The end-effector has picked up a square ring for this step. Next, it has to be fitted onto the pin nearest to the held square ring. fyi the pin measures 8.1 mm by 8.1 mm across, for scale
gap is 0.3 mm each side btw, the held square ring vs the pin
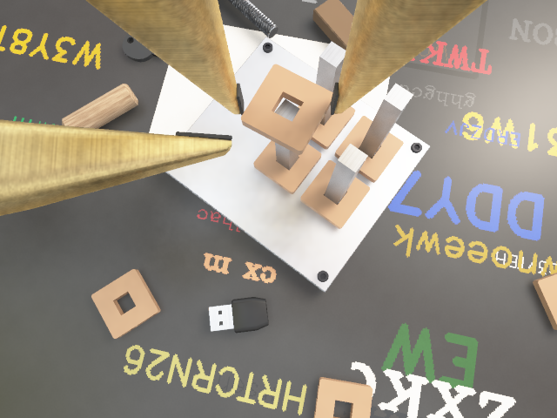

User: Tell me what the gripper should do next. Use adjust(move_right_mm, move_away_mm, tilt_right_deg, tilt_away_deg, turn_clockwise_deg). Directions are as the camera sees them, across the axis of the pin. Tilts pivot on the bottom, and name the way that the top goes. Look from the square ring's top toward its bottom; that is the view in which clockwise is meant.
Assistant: adjust(0.0, 0.2, 0, 0, 7)

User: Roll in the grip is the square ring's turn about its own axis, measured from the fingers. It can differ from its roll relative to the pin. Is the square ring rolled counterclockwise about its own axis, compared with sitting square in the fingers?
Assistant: no

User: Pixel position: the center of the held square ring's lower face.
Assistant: [287, 112]

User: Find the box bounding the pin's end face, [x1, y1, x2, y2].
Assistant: [272, 98, 302, 126]

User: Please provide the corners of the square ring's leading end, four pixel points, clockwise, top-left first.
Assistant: [274, 69], [333, 99], [300, 156], [240, 124]

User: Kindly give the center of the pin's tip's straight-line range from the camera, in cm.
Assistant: 15.9 cm

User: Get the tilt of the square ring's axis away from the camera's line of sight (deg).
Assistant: 25°

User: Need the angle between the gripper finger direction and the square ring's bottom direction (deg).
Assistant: 0°

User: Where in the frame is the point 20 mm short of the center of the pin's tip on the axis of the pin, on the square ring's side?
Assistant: [287, 86]

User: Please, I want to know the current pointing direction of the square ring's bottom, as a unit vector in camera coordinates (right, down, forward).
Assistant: [0.02, 0.19, 0.98]

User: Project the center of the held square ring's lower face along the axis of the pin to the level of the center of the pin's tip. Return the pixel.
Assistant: [287, 113]

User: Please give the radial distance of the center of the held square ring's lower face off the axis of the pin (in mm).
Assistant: 0.2 mm
